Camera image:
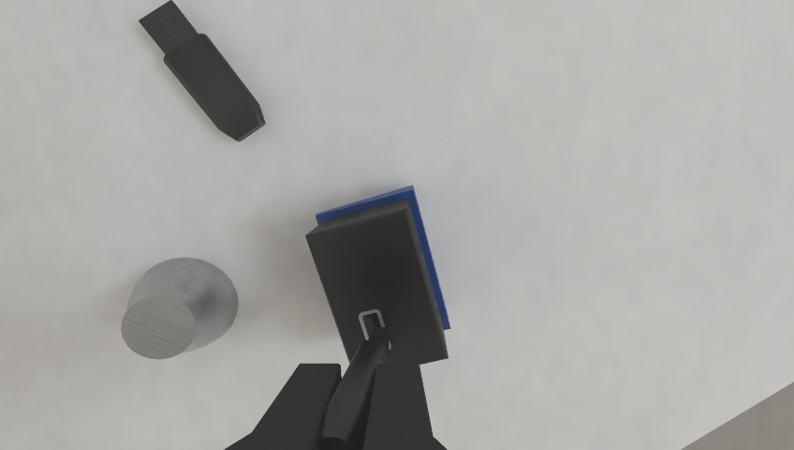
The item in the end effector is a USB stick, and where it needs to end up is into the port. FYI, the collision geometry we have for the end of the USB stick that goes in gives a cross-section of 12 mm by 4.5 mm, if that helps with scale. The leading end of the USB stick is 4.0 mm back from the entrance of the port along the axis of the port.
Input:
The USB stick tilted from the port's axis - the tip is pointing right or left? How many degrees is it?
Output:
6 degrees right

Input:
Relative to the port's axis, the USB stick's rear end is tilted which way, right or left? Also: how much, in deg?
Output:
6 degrees left

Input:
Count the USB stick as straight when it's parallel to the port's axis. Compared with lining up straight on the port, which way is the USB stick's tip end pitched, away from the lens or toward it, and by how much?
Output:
Away from the lens, 4°

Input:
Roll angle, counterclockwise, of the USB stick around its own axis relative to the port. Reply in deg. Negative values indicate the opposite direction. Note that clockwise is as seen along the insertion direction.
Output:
-15

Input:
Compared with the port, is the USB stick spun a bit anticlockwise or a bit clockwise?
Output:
clockwise

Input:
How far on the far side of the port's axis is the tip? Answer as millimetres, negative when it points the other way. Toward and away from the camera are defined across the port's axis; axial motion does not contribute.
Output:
1.7

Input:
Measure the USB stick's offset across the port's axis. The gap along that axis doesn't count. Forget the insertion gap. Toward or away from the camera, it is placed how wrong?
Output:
Too far away from the camera

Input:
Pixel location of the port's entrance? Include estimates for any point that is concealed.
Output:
[374, 331]

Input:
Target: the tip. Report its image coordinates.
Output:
[381, 345]

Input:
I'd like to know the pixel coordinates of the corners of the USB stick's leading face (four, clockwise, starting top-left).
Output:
[374, 326], [388, 327], [389, 364], [374, 363]

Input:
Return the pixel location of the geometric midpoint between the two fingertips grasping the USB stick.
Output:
[360, 391]

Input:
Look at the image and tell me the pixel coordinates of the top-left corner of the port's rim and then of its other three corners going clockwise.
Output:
[361, 315], [376, 312], [387, 347], [373, 350]

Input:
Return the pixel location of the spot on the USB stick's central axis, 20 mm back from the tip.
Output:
[366, 385]

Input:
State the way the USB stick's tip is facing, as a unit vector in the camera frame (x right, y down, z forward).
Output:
[0.13, -0.14, 0.98]

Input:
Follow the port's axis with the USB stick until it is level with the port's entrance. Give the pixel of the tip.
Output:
[383, 338]

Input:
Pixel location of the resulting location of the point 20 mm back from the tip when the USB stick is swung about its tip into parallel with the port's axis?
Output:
[374, 391]
